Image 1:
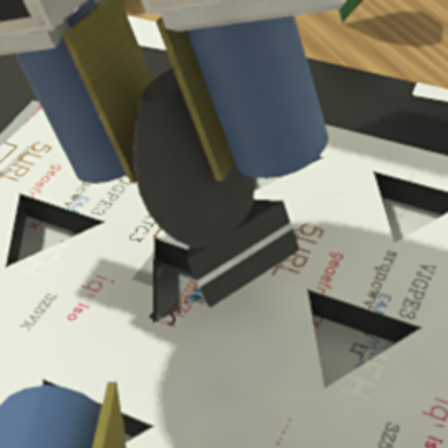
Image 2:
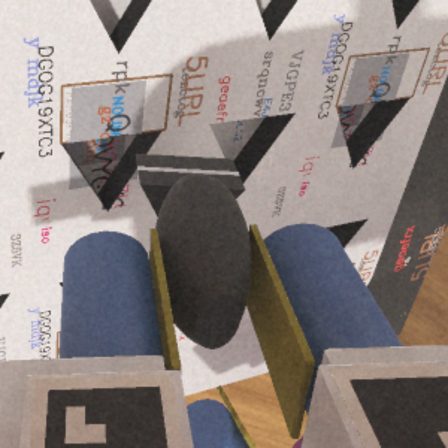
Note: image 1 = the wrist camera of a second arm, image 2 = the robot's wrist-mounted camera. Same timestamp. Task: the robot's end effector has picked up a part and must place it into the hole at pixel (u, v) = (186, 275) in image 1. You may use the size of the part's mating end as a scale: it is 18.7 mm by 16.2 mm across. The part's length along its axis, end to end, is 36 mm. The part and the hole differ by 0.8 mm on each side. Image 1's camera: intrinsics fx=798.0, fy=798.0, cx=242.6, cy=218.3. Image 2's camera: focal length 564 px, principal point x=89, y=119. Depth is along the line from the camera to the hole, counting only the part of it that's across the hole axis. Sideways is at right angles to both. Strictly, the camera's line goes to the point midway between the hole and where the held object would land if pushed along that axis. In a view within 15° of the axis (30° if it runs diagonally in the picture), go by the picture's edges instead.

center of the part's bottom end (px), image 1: x=240, y=266
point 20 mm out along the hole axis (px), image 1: x=177, y=194
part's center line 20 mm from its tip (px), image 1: x=202, y=171
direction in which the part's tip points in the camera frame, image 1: [0.30, 0.78, 0.55]
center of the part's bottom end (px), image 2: x=179, y=178
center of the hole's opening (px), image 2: x=111, y=163
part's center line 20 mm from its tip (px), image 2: x=197, y=245
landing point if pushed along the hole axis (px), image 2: x=162, y=157
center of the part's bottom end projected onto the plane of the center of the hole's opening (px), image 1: x=241, y=296
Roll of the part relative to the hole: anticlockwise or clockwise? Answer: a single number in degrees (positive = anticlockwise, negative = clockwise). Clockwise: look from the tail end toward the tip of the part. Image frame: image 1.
-1.7
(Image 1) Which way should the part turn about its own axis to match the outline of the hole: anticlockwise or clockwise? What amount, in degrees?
anticlockwise, 1.7°
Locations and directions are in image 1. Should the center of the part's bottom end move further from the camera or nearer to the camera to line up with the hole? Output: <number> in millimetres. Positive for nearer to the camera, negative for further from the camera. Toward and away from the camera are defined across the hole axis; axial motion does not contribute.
-6.2
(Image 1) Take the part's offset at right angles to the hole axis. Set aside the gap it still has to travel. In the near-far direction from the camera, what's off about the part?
It's too near the camera.
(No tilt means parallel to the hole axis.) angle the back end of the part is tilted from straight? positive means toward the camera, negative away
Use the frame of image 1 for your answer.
-10.0°
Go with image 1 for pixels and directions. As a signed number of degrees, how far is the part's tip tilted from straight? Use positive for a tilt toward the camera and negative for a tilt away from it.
+10.0°
